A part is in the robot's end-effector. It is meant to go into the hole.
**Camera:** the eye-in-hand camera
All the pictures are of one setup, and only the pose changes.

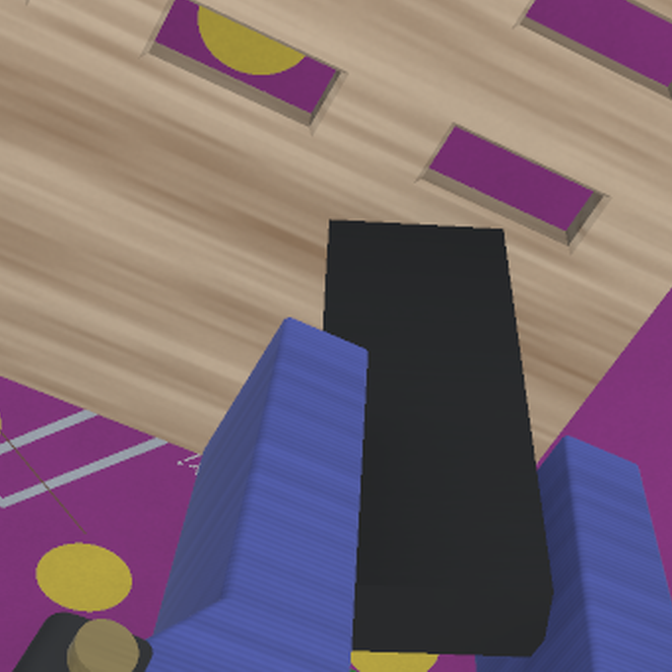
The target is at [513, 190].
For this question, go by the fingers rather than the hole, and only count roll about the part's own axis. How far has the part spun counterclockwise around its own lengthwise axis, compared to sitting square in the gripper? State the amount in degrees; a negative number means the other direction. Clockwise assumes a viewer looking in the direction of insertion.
+23

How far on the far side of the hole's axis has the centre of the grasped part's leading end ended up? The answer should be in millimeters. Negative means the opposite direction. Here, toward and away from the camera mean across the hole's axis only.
+4.3

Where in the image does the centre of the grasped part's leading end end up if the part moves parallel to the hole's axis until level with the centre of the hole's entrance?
[414, 223]

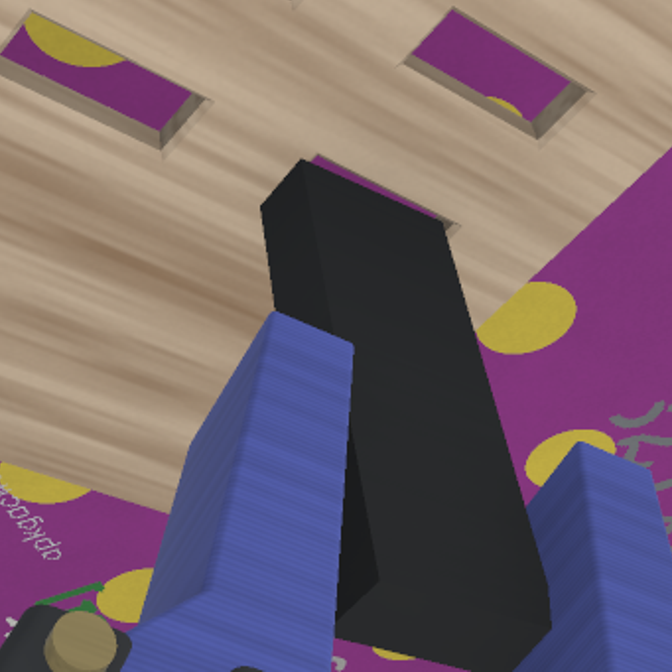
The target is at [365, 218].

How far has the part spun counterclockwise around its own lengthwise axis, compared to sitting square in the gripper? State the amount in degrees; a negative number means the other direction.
-9

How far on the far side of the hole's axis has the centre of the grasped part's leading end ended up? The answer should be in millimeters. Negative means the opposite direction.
-1.3

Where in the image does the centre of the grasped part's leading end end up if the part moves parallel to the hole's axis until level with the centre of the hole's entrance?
[352, 213]

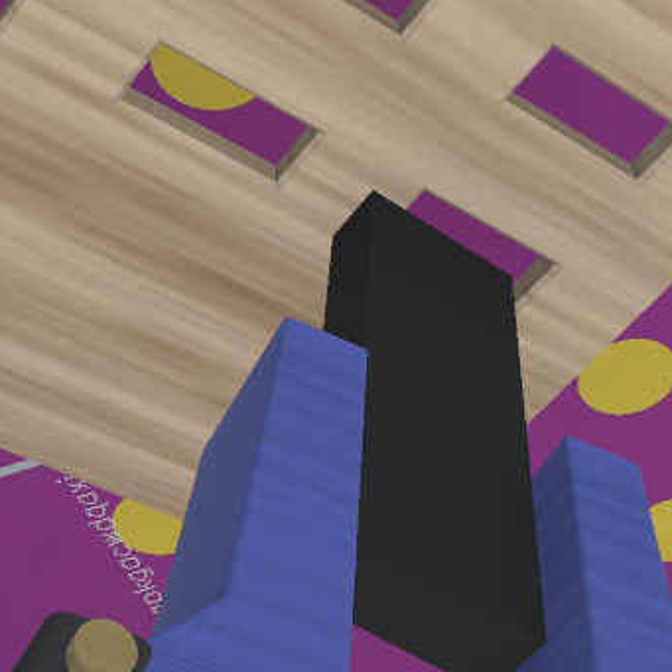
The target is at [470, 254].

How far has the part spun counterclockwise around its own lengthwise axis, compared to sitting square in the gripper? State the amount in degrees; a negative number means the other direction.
-8

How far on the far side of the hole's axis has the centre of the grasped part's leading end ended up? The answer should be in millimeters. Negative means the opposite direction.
-2.9

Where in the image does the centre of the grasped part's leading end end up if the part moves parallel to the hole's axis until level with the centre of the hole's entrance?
[421, 247]

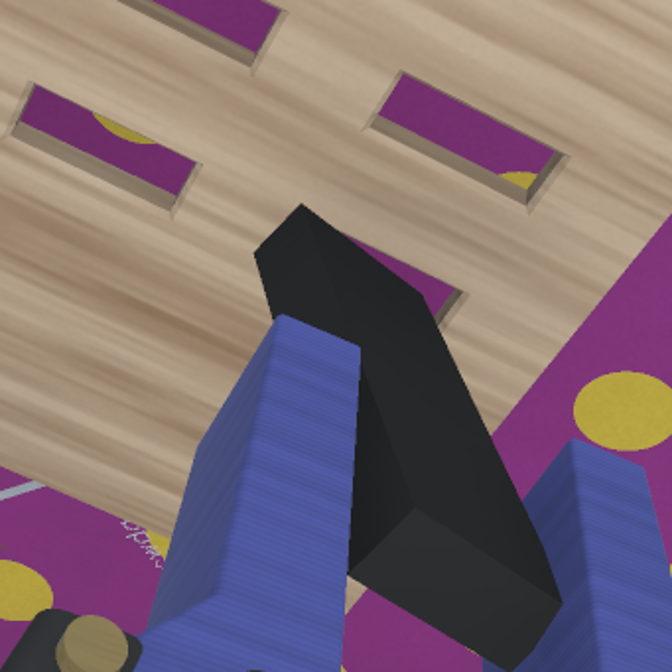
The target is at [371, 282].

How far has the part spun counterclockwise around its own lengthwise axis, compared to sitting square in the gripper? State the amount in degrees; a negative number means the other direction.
-17

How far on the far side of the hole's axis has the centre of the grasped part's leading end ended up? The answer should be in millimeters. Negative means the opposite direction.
-3.0

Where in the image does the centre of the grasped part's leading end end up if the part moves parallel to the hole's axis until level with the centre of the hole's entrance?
[343, 258]

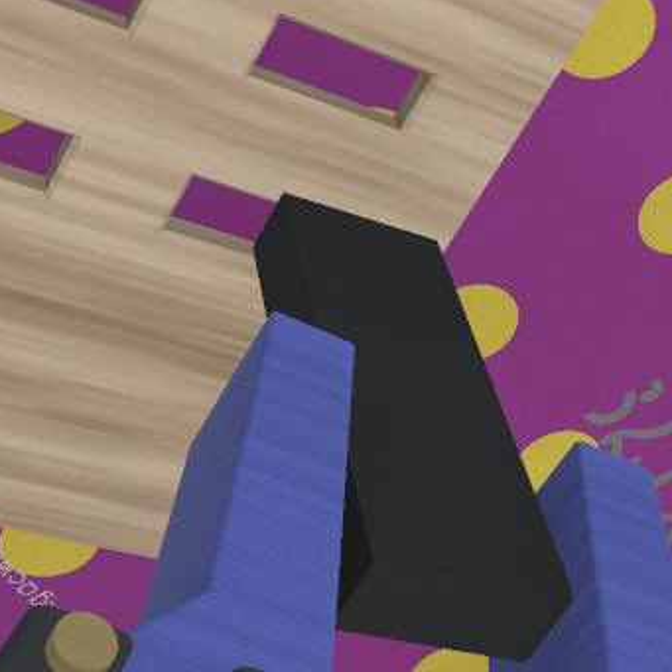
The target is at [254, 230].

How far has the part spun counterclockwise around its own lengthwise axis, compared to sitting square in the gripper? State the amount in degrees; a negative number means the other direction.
0

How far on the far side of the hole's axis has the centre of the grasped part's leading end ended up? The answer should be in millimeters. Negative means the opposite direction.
-3.2

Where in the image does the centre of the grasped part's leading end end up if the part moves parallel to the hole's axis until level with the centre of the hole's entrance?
[330, 190]

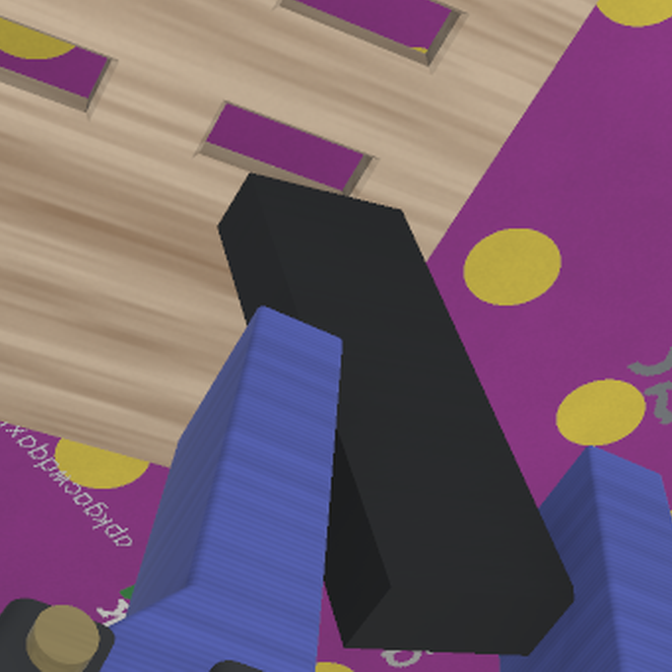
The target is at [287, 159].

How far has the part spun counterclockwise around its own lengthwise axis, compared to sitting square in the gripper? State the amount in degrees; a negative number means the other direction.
-2

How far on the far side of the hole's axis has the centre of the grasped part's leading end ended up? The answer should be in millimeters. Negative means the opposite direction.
-5.1

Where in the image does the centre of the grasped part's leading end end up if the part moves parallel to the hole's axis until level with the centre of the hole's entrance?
[303, 126]

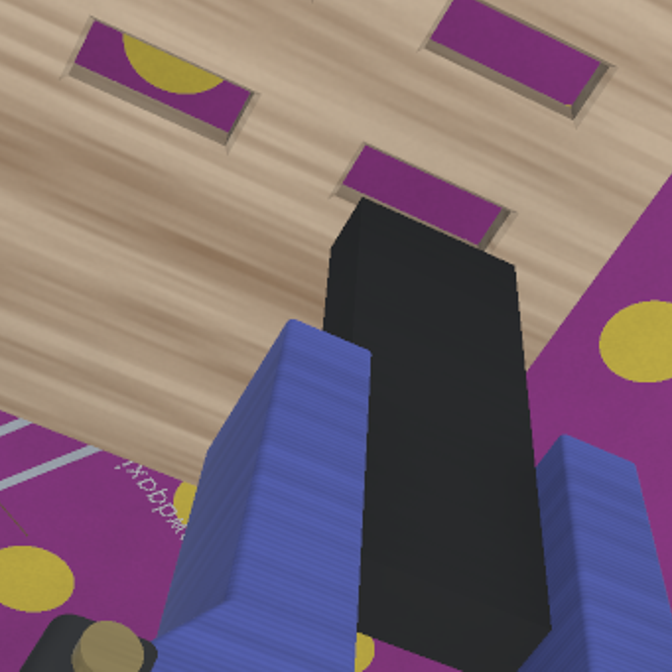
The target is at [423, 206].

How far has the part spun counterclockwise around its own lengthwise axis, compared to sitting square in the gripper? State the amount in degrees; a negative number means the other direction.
0

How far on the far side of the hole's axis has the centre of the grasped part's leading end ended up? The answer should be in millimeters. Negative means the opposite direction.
0.0

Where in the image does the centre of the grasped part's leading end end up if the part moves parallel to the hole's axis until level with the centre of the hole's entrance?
[423, 206]

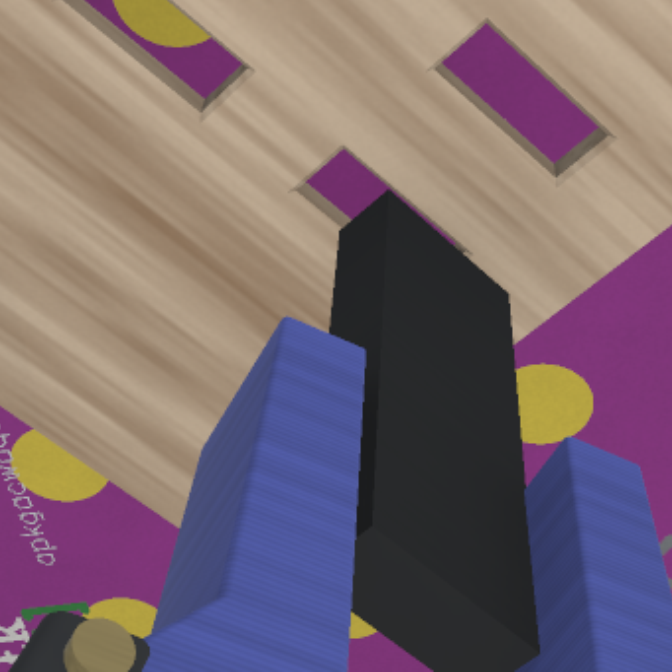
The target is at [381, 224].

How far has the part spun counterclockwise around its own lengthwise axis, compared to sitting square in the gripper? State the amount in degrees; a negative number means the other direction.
-17

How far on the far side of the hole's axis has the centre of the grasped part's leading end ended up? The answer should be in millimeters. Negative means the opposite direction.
+1.9

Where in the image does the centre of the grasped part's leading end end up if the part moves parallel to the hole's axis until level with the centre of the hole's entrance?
[425, 238]
